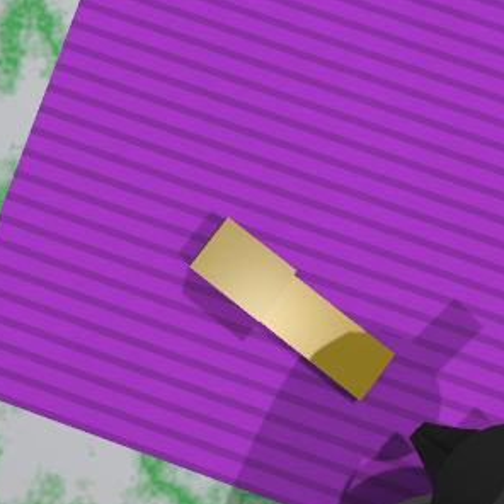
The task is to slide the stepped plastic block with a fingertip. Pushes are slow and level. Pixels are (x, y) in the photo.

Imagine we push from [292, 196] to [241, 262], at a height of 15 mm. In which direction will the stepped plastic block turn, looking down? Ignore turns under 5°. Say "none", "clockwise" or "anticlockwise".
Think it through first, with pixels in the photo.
In the photo, it goes mostly down.
The center of mass is at [265, 288].
The push's line passes left of the center of mass.
Pushing down, left of the center of mass, turns it counterclockwise.
Answer: anticlockwise
